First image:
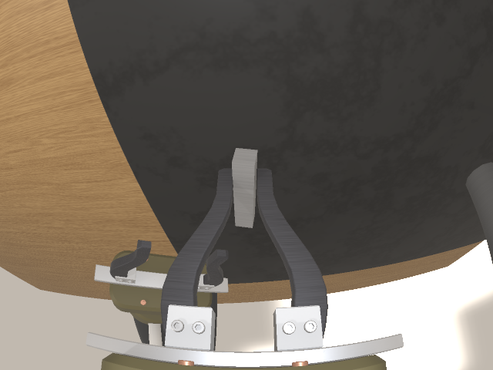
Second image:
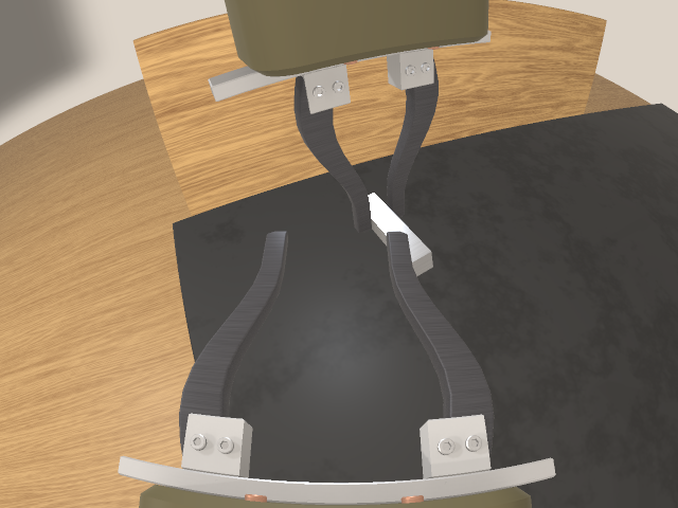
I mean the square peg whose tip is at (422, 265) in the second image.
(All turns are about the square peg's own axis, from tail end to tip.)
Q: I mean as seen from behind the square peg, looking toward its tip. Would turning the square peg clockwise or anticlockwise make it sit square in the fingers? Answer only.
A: Anticlockwise
